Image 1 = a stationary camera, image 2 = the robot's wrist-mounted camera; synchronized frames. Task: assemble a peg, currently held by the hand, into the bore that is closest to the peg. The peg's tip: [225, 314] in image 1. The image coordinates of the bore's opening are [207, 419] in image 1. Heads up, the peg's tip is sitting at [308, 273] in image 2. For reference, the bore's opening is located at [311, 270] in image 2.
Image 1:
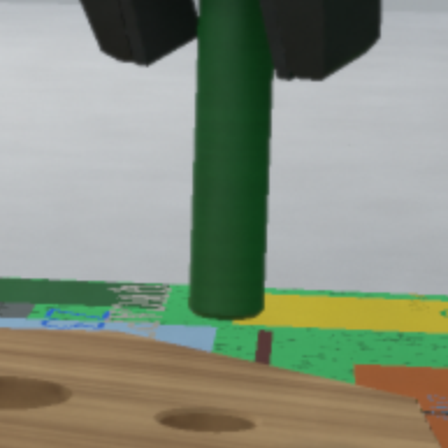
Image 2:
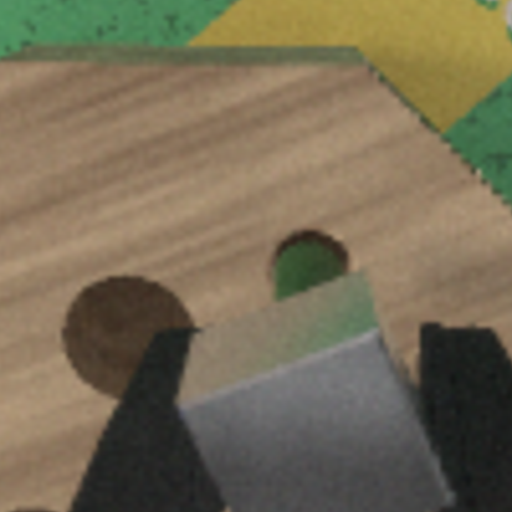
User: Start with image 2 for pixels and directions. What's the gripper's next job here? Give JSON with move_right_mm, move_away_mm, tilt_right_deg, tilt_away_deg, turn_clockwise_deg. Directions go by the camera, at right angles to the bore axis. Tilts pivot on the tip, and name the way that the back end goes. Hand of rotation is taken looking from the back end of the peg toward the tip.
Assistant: {"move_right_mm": 0.4, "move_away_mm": 3.1, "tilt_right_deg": 0, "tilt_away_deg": 0, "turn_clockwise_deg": 0}
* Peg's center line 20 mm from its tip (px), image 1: [232, 142]
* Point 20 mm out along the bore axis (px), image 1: [214, 249]
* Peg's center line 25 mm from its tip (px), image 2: [311, 335]
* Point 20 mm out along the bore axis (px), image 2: [313, 314]
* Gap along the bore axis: 12 mm
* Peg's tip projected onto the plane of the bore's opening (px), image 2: [306, 249]
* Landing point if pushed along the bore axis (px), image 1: [222, 414]
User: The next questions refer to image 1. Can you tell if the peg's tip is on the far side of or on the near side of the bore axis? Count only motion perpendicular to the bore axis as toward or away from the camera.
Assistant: Far side
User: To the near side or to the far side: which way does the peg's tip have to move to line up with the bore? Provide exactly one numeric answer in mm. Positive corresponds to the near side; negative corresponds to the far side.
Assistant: 3
